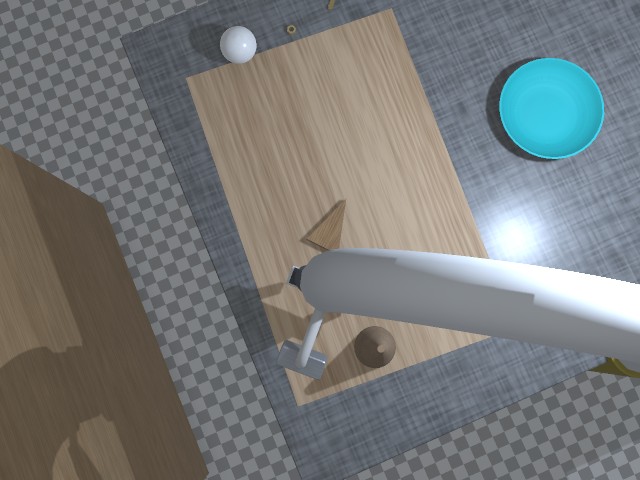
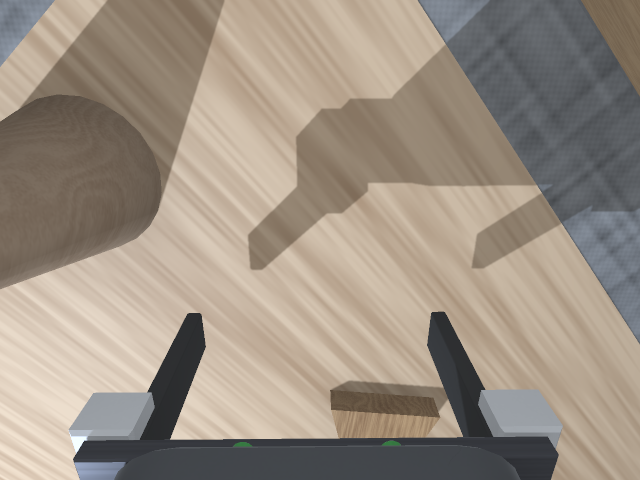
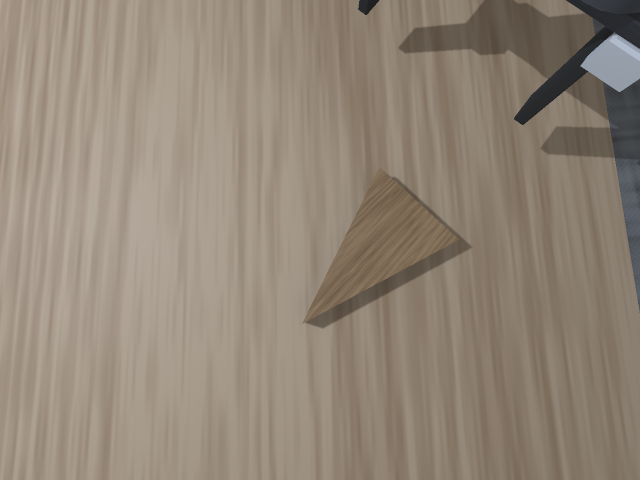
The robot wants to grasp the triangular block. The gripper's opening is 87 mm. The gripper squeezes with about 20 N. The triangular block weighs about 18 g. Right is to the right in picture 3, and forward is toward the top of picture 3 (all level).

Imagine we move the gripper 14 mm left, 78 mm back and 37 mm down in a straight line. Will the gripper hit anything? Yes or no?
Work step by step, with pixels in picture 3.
Path of the gripper's tip: [446, 55] to [406, 226]
Height above the table: 30 mm to -7 mm
After 71 mm, a finger hits the table at [488, 238].
Answer: Yes
